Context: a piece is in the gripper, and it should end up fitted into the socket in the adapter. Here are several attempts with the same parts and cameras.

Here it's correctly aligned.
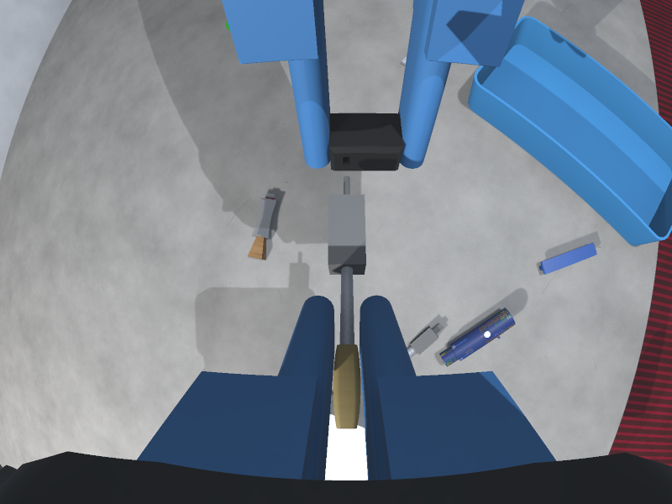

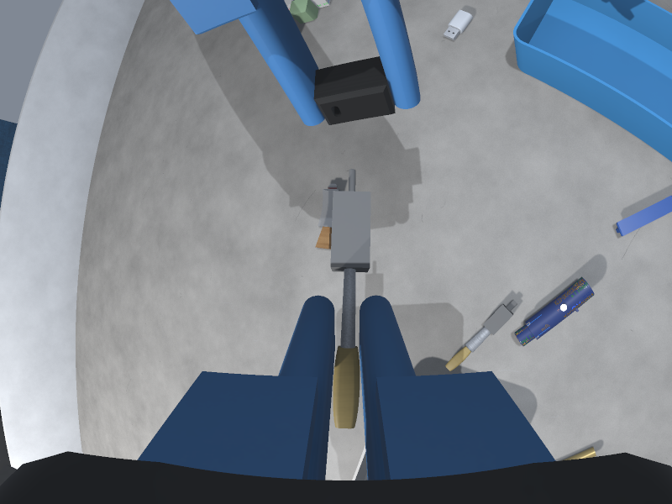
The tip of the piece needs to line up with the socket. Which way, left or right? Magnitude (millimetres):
5.2 mm left

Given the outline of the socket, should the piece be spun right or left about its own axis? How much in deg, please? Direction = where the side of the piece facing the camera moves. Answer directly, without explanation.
17° left

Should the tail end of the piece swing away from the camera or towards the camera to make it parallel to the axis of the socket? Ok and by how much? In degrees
9° towards

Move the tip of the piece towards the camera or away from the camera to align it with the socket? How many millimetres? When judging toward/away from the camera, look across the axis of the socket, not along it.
2.9 mm towards

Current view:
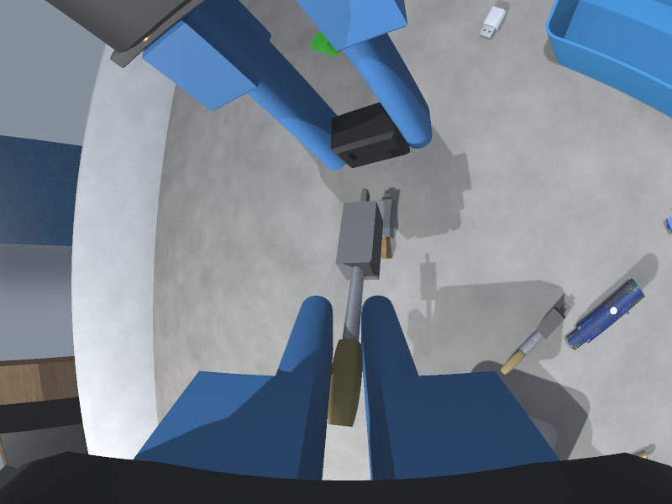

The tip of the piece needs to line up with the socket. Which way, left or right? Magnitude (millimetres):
4.2 mm left

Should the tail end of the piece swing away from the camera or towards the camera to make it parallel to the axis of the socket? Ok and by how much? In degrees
11° away

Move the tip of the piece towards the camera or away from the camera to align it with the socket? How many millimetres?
2.9 mm towards

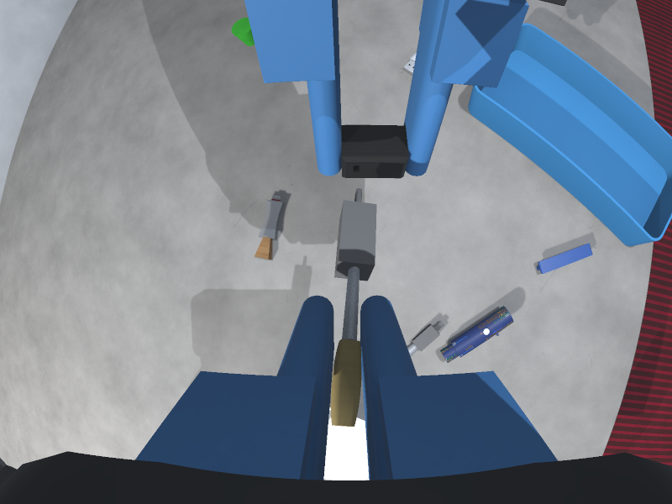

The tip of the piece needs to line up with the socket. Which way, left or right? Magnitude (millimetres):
0.5 mm left

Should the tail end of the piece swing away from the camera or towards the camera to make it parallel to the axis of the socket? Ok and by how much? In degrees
11° away

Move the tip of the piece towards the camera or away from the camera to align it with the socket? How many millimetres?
2.3 mm away
